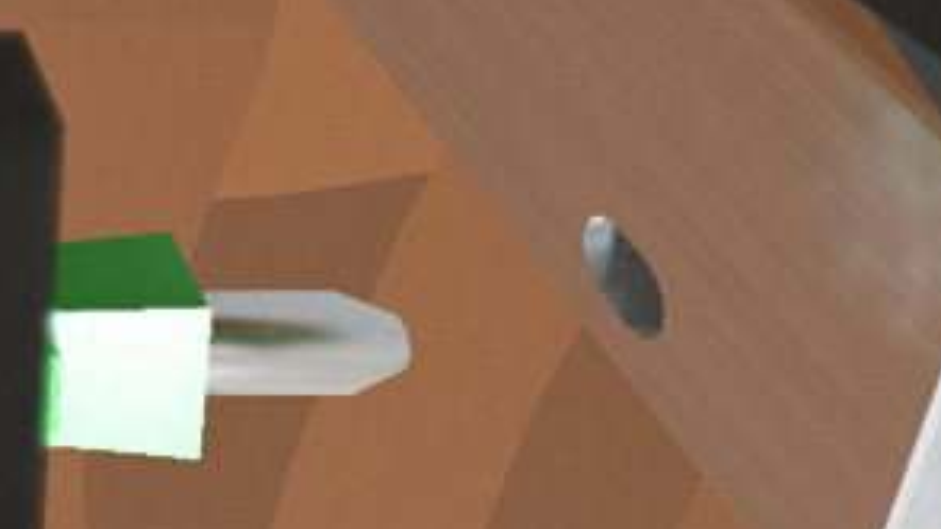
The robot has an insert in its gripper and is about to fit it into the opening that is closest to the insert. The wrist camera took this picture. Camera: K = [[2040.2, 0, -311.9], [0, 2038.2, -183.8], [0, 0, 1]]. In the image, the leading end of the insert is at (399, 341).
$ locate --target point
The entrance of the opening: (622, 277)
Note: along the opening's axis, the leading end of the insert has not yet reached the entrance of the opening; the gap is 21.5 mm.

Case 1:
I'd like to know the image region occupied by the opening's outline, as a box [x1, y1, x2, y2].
[584, 217, 664, 339]

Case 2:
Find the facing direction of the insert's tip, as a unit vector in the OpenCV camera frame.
[1.00, 0.00, 0.00]

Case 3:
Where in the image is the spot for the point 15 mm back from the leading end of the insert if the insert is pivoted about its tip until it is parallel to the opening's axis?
(219, 384)

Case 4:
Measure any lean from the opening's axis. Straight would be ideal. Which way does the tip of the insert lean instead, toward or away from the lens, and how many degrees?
Toward the lens, 4°

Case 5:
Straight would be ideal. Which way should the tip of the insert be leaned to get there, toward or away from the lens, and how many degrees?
Away from the lens, 4°

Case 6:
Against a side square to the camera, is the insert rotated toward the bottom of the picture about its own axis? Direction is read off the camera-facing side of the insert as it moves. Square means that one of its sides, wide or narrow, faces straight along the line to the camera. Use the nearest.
yes

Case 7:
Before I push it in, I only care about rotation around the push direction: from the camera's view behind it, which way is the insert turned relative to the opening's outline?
Counterclockwise

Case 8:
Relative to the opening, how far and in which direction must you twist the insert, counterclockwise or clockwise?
Twist it 18° clockwise.

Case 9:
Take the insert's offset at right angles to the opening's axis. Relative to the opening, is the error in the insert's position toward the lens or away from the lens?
Toward the lens

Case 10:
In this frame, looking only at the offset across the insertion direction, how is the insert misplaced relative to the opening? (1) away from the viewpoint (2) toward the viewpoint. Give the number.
2

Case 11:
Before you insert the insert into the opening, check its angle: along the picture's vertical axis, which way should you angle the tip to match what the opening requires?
Up
